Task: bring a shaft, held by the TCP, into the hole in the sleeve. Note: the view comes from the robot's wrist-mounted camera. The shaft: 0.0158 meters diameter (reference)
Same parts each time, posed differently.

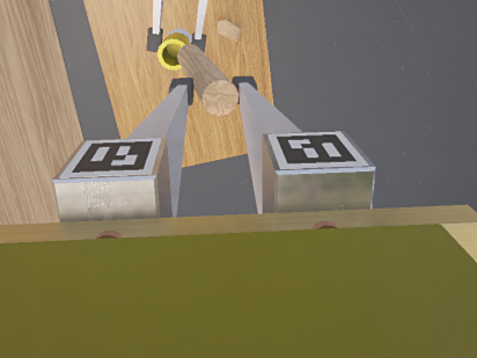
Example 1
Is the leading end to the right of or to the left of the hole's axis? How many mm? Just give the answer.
12.5 mm right

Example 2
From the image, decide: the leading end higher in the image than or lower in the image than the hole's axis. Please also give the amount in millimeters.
3.4 mm higher

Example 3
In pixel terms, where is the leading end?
x=189, y=56

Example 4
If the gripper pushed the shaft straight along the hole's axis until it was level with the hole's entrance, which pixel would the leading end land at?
x=191, y=49

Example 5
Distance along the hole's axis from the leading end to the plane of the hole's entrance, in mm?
Can't tell exactly from nearly end-on: roughly 6 to 35 mm. A side view would help.

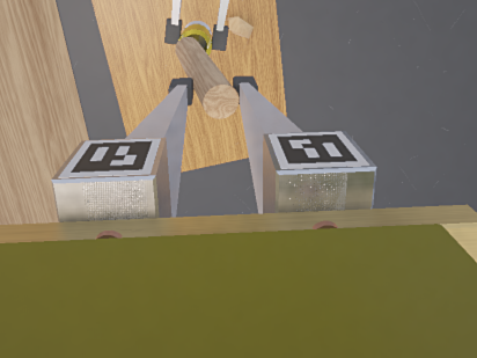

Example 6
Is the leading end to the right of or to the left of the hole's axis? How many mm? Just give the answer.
4.3 mm left

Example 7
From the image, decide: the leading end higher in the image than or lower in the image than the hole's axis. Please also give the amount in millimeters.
0.8 mm lower

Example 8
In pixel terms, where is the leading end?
x=187, y=49

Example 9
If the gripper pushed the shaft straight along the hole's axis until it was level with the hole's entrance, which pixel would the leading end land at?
x=188, y=47

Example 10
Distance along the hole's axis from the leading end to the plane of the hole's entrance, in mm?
Can't tell exactly from nearly end-on: roughly 0 to 16 mm. A side view would help.

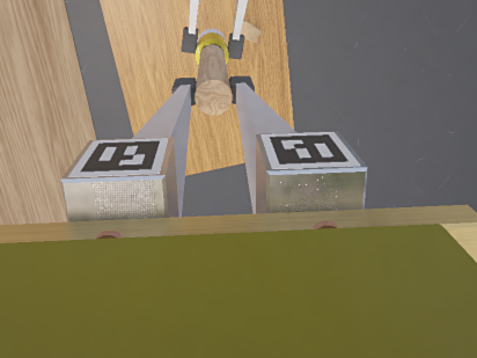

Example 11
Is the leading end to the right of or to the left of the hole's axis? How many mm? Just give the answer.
0.0 mm

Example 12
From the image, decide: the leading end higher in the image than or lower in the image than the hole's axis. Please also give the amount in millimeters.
0.0 mm

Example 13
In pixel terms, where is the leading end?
x=212, y=57

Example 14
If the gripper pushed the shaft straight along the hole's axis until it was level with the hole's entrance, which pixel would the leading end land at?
x=212, y=55

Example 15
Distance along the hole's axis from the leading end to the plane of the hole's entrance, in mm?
Can't tell exactly from nearly end-on: roughly 0 to 15 mm. A side view would help.

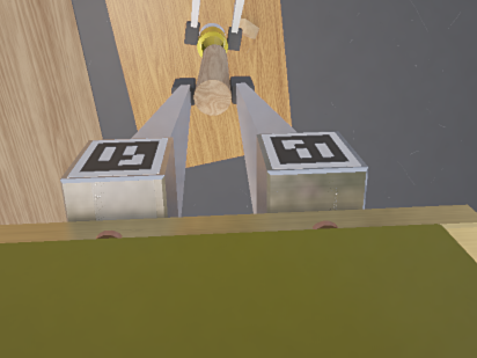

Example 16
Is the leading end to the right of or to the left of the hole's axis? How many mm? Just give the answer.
1.1 mm right

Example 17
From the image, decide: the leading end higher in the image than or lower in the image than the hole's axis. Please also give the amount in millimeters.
1.3 mm lower

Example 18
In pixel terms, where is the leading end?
x=214, y=56

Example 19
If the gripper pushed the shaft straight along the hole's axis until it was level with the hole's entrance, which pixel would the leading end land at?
x=214, y=48

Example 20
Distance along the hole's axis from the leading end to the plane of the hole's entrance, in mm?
Can't tell exactly from nearly end-on: roughly 12 to 41 mm. A side view would help.
